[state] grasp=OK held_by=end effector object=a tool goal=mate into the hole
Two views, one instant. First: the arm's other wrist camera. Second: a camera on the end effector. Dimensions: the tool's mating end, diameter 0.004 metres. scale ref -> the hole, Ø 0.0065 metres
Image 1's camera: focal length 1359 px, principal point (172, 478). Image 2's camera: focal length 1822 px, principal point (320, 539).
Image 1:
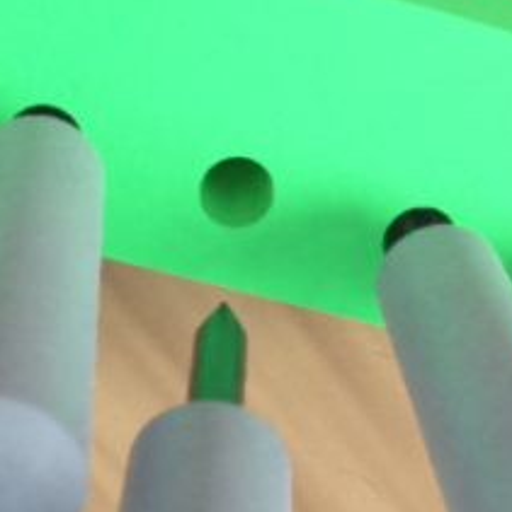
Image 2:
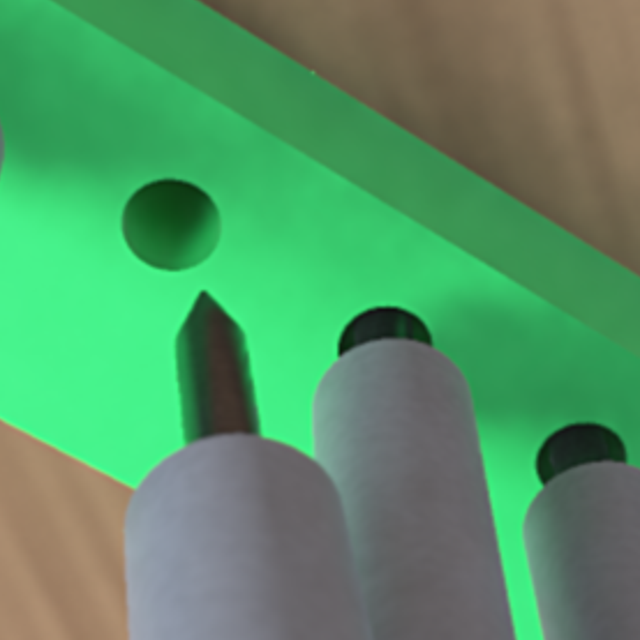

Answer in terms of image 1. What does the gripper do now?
Tilt the tool's tail end 5° to the right, pivoting on its leading end. Shift the tool 2 mm to the right and 3 mm toward the viewer. Then guide it straight in.
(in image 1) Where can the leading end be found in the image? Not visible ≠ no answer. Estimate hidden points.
(224, 304)
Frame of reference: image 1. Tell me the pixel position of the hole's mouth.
(236, 192)
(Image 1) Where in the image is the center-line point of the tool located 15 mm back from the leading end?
(215, 402)
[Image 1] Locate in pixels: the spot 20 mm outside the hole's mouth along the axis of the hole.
(253, 295)
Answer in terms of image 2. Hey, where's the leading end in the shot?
(203, 294)
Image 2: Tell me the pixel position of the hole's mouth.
(171, 225)
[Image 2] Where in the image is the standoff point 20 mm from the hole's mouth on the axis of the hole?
(155, 372)
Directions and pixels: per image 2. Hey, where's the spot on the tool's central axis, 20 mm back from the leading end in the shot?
(229, 485)
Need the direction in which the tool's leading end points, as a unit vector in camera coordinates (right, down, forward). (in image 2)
[-0.11, -0.57, 0.81]
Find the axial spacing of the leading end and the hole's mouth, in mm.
15
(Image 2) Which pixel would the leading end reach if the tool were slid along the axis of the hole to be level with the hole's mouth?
(211, 190)
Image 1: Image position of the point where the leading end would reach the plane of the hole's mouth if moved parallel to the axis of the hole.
(214, 226)
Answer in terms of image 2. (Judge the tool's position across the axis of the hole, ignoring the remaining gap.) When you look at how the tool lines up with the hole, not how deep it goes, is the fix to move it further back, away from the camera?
Yes
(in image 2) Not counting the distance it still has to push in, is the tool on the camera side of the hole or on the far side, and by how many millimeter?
On the camera side, 3 mm.
